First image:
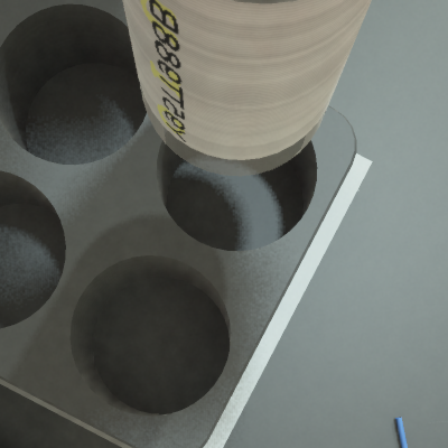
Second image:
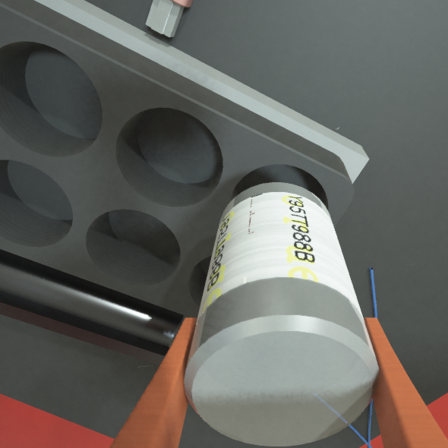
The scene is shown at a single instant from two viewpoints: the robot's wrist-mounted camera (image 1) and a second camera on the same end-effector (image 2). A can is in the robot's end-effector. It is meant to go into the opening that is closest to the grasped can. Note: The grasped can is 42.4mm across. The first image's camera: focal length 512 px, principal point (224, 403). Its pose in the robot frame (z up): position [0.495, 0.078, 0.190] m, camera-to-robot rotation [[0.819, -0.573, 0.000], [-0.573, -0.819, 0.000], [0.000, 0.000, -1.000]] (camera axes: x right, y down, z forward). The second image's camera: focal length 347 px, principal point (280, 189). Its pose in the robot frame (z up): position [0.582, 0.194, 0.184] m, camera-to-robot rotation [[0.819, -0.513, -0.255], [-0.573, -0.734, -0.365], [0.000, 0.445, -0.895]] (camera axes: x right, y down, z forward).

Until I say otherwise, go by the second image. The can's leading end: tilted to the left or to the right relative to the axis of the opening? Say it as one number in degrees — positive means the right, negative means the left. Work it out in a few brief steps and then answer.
Leading end at (275, 230)
50 mm back along its center line: (280, 340)
If it were straight, that would be at (273, 340)
The difference has a component of 7.4 px to the right
At about 4.01 px/mm, that's 7.4 / 4.01 = 1.8 mm
Its rear end leans asin(1.8 / 50) = 2° that way, so its leading end points to the left
Answer: -2
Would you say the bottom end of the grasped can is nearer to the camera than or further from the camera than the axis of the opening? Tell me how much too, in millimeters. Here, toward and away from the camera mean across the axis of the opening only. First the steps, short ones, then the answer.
The second image: leading end at (275, 230), opening at (278, 210)
The first image: leading end at (235, 87), opening at (236, 170)
Let g be the gap along the axis, d the offset away from the second image's camera, and s the offset to the right in the second image
s ≈ -1.1 mm
In the second image it looks 7.8 mm out along the axis: 0.5 g + 0.87 d + 0.01 s = 7.8
In the first image it looks 17.2 mm out along the axis: 0.41 g - 0.91 d + 0.03 s = 17.2
Solving: g = 27.2 mm, d = -6.7 mm
Answer: nearer, 6.7 mm
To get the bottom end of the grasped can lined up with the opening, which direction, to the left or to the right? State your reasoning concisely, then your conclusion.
Leading end at (275, 230), opening at (278, 210)
Gap along the axis ≈ 27.2 mm
Pushed straight in, it lands at (276, 197)
Its miss has a component of 2.5 px to the left
Scale that way ≈ 2.21 px/mm
Offset = 2.5 / 2.21 = 1.1 mm
Answer: right
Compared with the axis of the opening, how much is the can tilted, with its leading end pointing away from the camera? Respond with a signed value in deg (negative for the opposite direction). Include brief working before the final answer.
Leading end at (275, 230)
50 mm back along its center line: (280, 340)
If it were straight, that would be at (273, 340)
The difference has a component of 0.6 px nearer to the camera
At about 2.81 px/mm, that's 0.6 / 2.81 = 0.2 mm
Its rear end leans asin(0.2 / 50) = 0° that way
Answer: 0
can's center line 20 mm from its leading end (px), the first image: (241, 21)
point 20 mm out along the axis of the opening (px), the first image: (238, 133)
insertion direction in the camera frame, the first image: [0.00, 0.00, 1.00]
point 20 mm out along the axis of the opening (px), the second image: (278, 234)
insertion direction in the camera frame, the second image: [0.00, -0.45, 0.90]
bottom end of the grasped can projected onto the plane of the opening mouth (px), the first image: (233, 147)
